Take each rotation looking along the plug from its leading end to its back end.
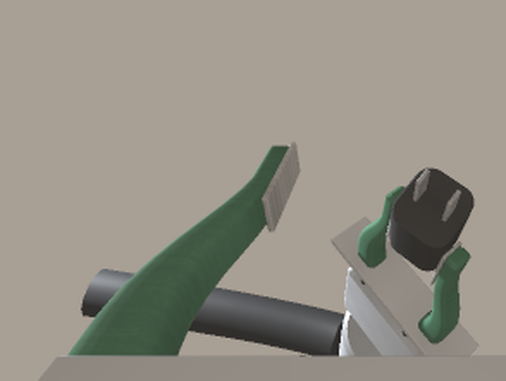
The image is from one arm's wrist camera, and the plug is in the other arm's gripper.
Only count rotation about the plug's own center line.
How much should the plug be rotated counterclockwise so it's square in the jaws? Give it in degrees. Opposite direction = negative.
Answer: -12
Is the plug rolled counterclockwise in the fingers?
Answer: yes
